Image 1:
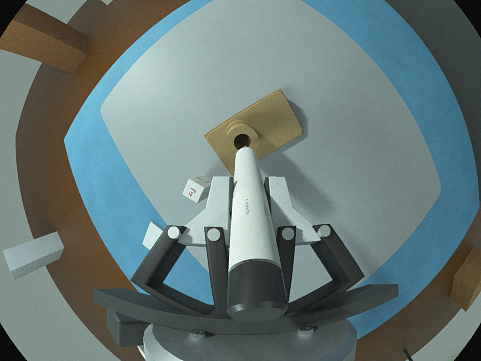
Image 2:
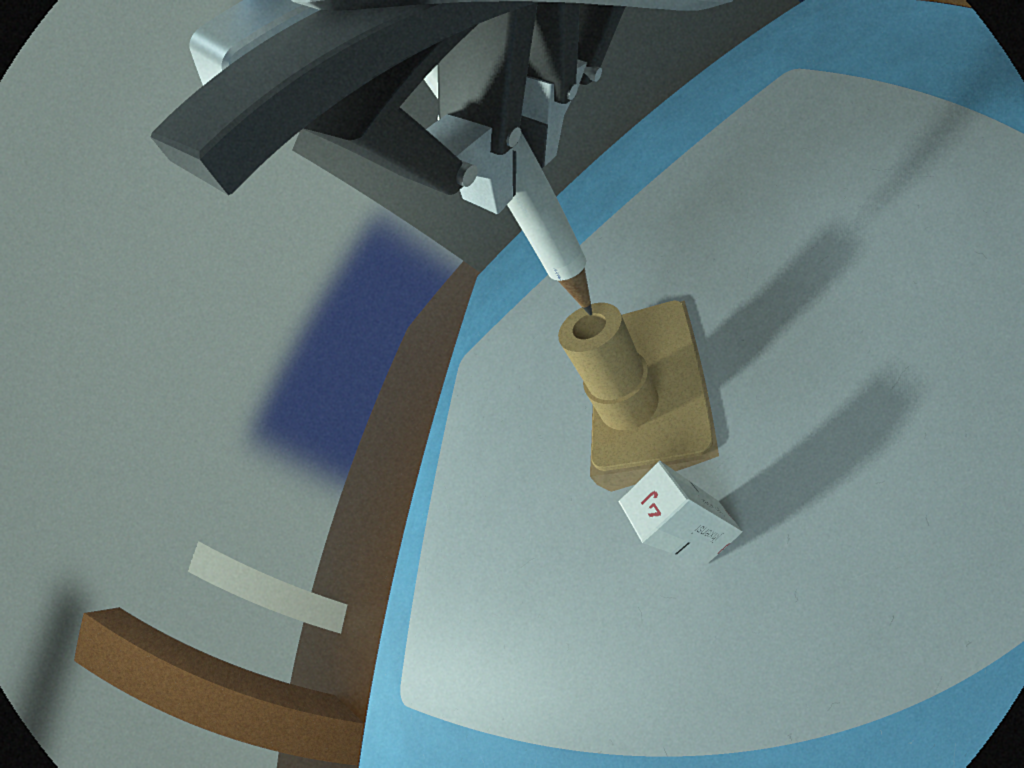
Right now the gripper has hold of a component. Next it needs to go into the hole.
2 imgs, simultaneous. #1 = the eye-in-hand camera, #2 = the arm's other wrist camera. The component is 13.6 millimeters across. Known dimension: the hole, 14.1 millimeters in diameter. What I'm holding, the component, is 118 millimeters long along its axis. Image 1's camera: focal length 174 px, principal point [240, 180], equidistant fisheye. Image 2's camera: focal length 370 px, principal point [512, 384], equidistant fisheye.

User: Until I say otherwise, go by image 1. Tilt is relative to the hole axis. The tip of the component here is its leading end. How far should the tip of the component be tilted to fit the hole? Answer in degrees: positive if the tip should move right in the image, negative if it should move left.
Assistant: -3°
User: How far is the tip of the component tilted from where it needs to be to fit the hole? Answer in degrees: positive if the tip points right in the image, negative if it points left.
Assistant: +3°
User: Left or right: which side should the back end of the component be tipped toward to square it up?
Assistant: Right
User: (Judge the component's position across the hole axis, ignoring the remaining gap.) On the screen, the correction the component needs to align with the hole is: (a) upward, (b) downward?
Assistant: (a) upward
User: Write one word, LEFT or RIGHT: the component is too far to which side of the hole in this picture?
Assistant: RIGHT
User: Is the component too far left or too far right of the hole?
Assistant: right
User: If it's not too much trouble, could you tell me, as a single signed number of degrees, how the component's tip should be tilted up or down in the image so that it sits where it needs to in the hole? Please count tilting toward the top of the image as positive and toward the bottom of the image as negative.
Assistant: -6°
